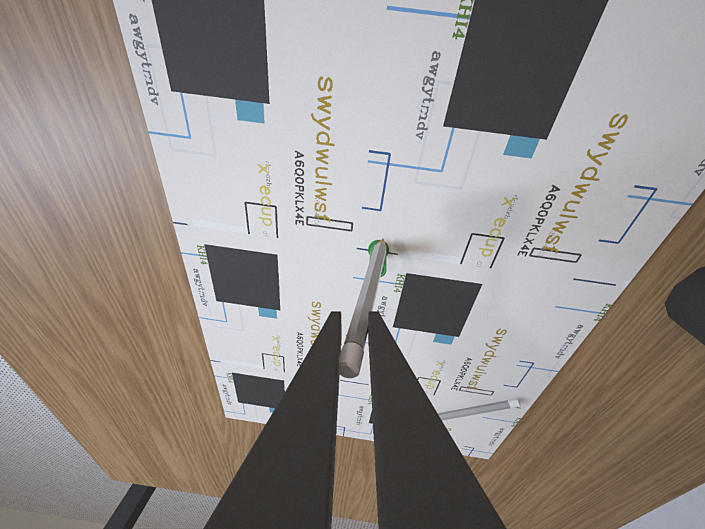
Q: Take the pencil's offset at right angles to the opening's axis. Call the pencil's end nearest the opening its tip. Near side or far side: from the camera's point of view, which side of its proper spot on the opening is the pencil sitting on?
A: Near side
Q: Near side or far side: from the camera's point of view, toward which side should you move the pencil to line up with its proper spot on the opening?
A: Far side
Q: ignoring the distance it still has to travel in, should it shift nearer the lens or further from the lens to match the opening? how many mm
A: further from the lens, 28.3 mm
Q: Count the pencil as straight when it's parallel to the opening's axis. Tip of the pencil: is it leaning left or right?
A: Right.
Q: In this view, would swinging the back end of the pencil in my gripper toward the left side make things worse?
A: Yes
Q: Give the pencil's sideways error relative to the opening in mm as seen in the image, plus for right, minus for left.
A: +3.3 mm
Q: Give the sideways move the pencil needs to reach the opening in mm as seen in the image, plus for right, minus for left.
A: -3.3 mm
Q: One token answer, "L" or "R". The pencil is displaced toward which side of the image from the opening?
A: R
